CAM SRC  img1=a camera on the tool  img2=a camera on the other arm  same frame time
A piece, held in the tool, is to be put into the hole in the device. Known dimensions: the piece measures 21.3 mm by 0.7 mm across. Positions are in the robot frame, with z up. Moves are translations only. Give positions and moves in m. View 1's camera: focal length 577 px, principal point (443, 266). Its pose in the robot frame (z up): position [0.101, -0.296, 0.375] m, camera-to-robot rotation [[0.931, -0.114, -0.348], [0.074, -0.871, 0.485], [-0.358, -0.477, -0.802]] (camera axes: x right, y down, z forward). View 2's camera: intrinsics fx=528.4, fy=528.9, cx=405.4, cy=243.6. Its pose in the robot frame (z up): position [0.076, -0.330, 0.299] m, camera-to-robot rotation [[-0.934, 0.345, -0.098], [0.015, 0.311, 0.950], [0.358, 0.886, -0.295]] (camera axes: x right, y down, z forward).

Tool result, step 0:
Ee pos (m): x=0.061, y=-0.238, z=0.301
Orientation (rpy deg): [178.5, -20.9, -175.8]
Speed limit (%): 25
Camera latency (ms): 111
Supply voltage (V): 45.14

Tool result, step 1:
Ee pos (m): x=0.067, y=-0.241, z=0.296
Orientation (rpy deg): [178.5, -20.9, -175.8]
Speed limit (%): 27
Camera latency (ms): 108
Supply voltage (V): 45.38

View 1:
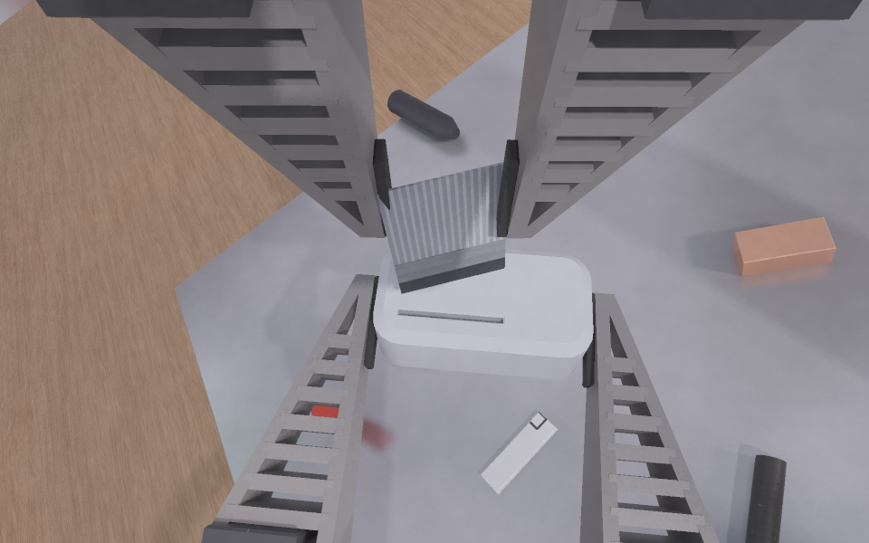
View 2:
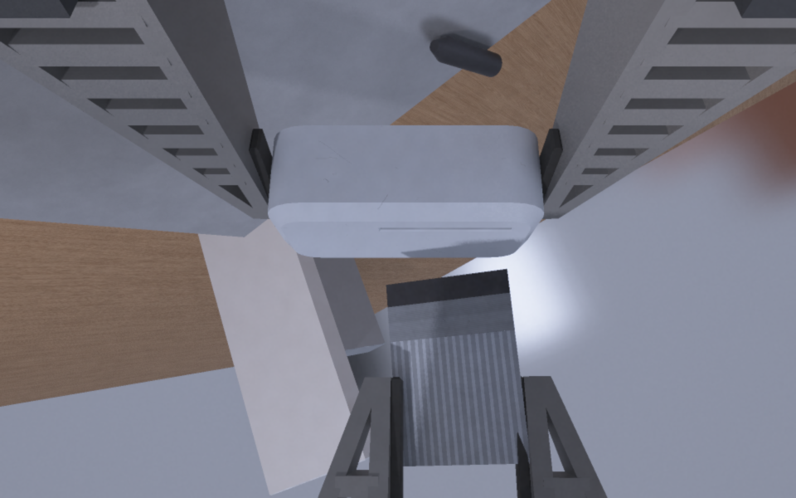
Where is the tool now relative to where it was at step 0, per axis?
x=0.006, y=-0.003, z=-0.005

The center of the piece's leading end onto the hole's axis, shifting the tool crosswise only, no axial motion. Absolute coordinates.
x=0.067, y=-0.246, z=0.296
